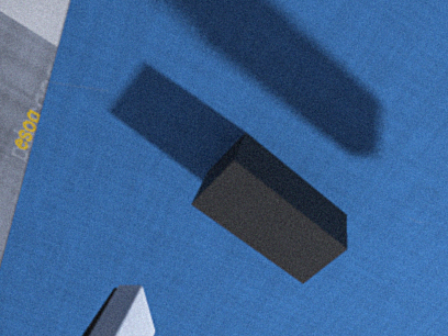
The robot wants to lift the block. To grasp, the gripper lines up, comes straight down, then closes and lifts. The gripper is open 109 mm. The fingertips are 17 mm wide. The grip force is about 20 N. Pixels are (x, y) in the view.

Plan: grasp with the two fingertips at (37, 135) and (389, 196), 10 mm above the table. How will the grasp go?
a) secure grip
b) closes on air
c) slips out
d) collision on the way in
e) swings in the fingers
c
